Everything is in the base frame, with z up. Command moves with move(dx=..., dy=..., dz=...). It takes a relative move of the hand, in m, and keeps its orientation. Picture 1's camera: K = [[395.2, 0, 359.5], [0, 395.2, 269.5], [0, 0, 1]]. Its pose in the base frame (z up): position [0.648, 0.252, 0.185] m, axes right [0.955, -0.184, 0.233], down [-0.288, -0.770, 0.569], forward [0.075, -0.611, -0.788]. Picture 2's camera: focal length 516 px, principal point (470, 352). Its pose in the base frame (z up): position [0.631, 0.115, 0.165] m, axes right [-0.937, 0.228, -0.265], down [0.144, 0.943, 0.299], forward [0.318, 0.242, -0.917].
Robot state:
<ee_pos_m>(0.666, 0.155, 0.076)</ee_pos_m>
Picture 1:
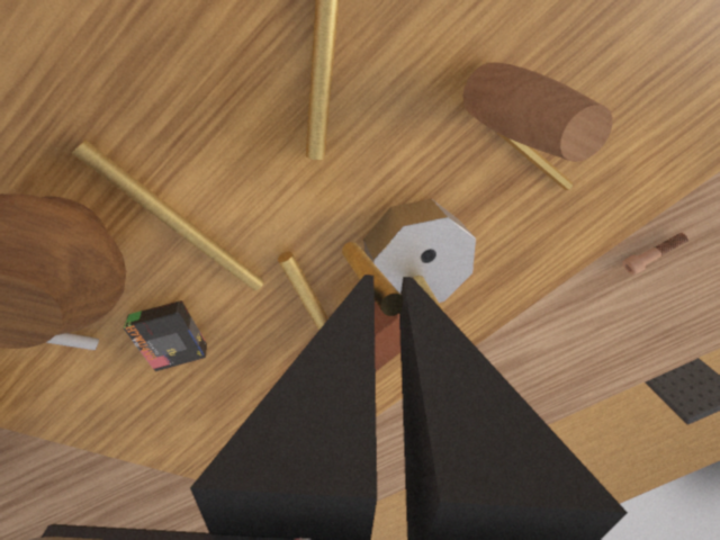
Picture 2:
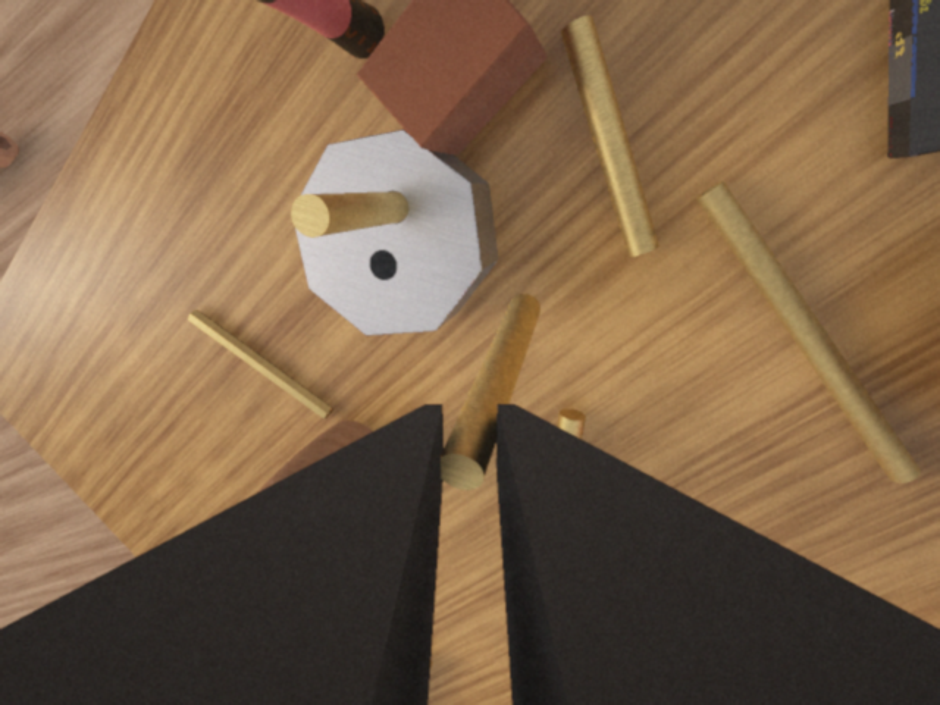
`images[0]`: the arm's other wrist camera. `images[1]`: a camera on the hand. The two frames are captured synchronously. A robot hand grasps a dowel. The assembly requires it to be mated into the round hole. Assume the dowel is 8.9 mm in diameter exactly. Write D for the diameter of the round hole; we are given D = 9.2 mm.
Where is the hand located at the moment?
(0.666, 0.155, 0.076)
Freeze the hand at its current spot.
move(dx=0.000, dy=0.000, dz=0.000)
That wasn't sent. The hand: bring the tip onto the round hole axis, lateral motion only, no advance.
move(dx=0.040, dy=-0.020, dz=0.000)
